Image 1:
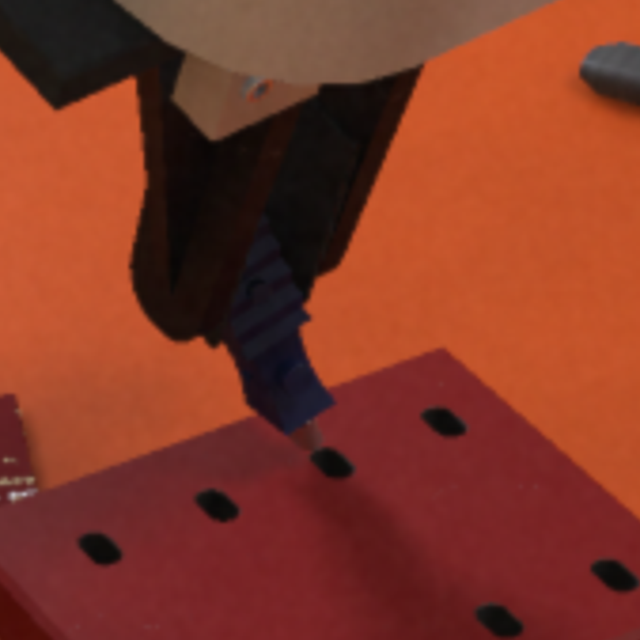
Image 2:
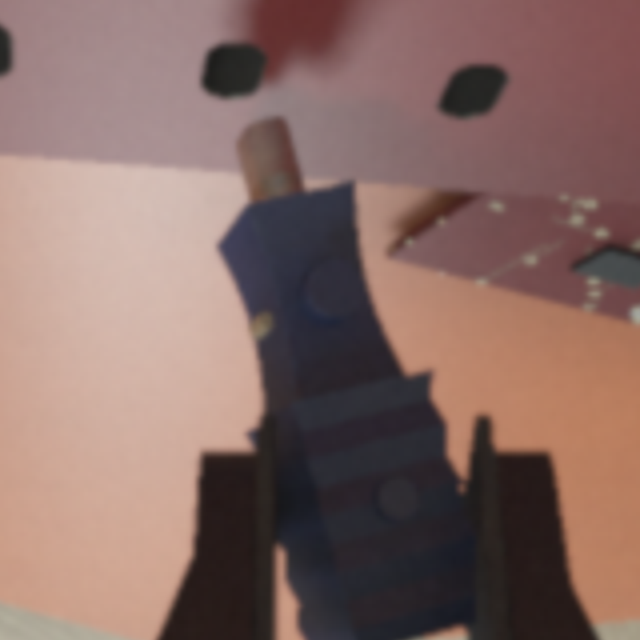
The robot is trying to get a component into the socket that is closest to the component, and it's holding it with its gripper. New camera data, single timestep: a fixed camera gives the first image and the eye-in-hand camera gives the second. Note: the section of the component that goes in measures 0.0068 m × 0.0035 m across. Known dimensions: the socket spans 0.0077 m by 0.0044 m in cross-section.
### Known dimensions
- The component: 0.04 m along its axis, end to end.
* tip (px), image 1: (307, 439)
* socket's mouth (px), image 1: (332, 463)
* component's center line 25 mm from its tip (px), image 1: (242, 299)
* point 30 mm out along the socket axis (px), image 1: (333, 284)
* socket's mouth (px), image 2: (233, 71)
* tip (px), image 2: (260, 131)
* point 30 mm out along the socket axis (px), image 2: (229, 450)
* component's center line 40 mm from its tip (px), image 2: (394, 633)
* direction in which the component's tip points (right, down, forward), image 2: [-0.26, -0.97, -0.01]
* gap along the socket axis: 3.3 mm
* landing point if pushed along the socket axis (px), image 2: (260, 92)
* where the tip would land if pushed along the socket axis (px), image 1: (307, 459)
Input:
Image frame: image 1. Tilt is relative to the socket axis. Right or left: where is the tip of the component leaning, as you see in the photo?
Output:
right
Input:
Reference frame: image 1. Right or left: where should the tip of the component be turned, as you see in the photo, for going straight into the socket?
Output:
left
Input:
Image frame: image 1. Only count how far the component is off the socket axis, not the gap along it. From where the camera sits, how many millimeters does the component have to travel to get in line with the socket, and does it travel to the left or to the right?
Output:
3.5 mm, to the right
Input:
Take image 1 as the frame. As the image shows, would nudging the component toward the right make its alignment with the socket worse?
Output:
No
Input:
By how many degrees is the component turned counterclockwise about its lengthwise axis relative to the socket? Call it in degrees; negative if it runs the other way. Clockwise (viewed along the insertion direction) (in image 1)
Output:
-2
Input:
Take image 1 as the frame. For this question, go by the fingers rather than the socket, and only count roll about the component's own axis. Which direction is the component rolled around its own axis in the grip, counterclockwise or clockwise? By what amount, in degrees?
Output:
clockwise, 14 degrees
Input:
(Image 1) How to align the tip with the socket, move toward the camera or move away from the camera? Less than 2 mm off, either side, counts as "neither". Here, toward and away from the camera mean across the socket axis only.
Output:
neither
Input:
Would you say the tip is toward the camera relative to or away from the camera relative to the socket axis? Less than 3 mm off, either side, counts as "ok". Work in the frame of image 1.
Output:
ok
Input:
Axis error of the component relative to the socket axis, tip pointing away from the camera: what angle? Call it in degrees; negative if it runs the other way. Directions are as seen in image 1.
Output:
-1
